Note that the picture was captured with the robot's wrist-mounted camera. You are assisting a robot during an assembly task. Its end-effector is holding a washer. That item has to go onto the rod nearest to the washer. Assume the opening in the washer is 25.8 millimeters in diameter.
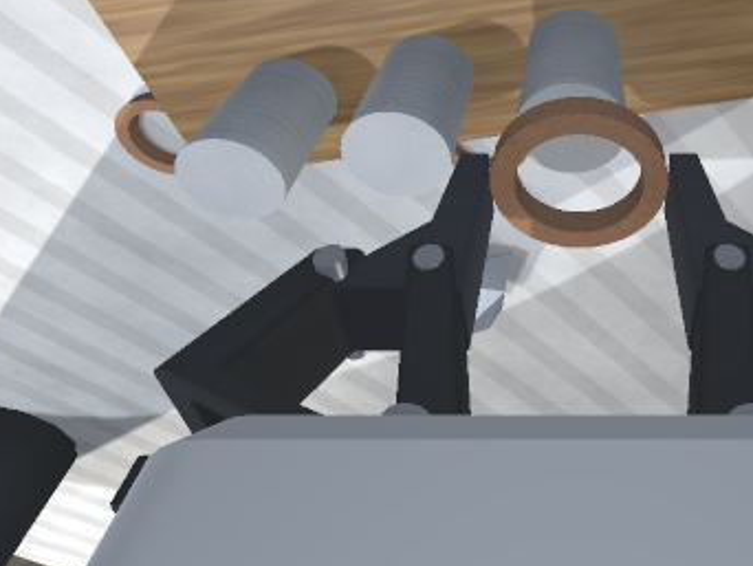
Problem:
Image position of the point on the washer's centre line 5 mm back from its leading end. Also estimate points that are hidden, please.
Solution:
(579, 183)
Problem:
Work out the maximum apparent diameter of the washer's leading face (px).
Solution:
171 px
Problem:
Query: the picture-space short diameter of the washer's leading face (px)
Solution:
131 px
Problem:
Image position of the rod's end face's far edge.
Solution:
(571, 172)
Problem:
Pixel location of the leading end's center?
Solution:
(579, 166)
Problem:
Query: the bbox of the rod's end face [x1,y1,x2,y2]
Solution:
[516, 83, 627, 172]
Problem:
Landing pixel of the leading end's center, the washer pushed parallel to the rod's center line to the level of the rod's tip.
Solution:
(579, 133)
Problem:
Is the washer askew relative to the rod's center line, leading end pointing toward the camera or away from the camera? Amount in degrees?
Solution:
0 degrees
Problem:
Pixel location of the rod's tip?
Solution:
(571, 130)
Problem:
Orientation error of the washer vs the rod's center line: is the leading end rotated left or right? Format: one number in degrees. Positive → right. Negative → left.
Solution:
0
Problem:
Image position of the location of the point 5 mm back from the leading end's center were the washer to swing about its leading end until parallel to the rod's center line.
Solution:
(579, 183)
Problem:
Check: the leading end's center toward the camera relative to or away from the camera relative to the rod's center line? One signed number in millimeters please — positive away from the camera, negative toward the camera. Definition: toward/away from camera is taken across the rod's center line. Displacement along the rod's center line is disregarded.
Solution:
1
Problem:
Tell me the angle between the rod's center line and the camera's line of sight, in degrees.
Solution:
37 degrees
